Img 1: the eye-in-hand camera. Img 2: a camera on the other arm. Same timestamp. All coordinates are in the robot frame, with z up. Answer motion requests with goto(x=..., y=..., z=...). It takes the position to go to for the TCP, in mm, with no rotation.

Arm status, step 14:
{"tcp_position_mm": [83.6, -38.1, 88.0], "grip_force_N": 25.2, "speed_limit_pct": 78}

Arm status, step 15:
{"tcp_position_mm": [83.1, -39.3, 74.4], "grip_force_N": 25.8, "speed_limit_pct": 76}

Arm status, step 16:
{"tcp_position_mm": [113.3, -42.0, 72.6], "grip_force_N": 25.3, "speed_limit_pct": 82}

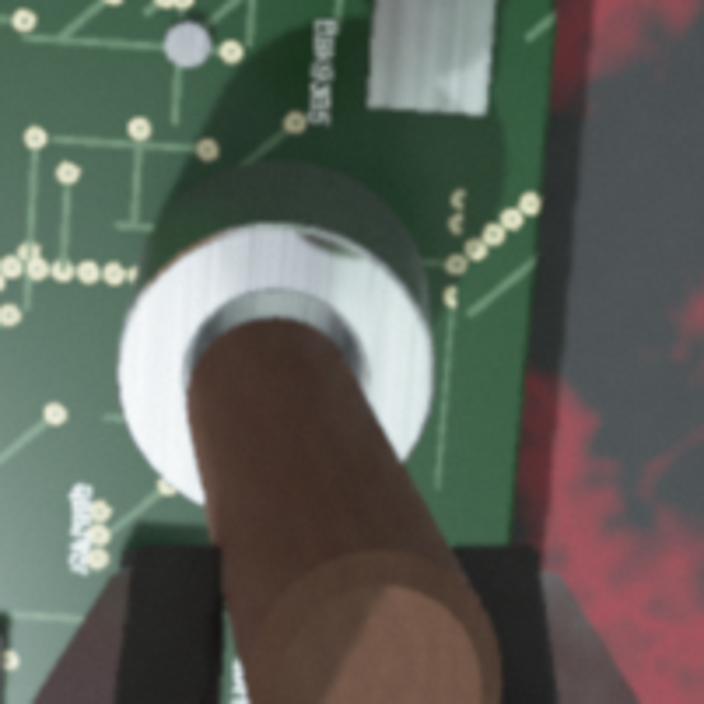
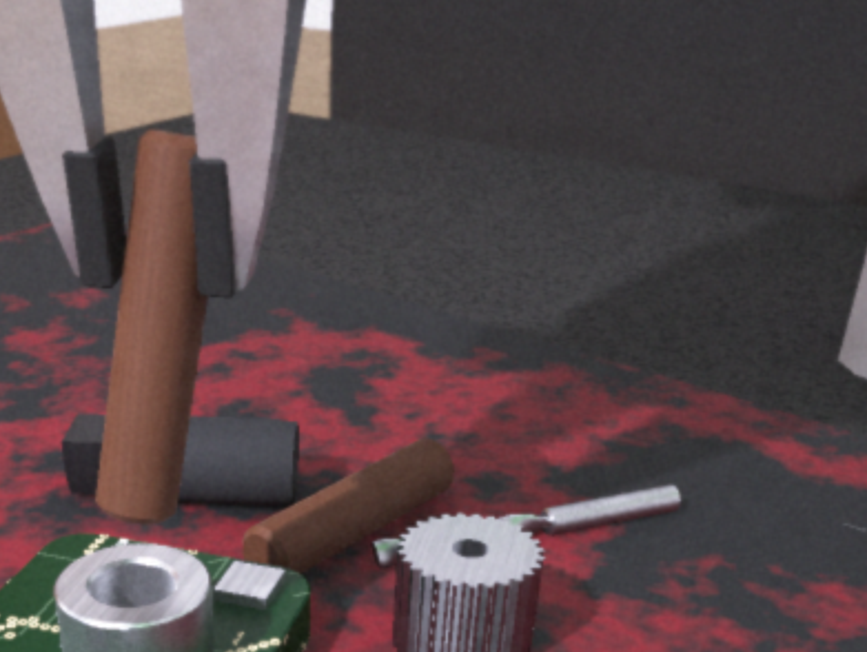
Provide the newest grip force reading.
25.3 N
